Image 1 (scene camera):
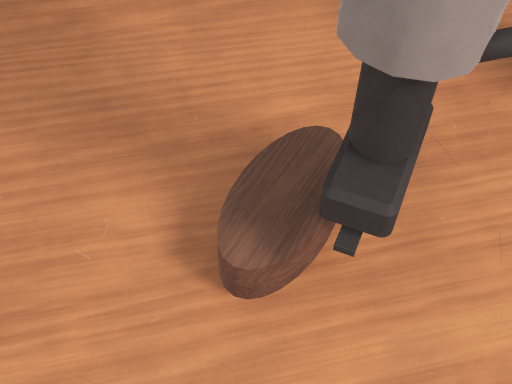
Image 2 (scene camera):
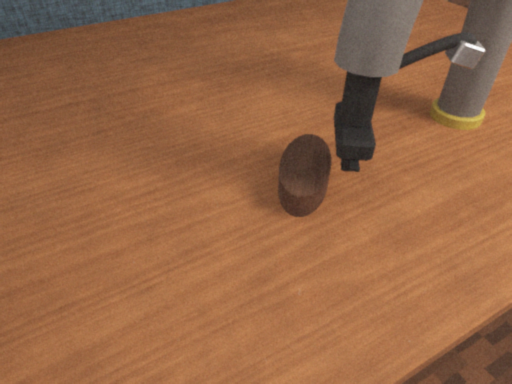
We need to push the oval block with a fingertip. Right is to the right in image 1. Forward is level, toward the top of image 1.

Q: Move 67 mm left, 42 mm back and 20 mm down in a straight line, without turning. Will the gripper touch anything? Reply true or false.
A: true
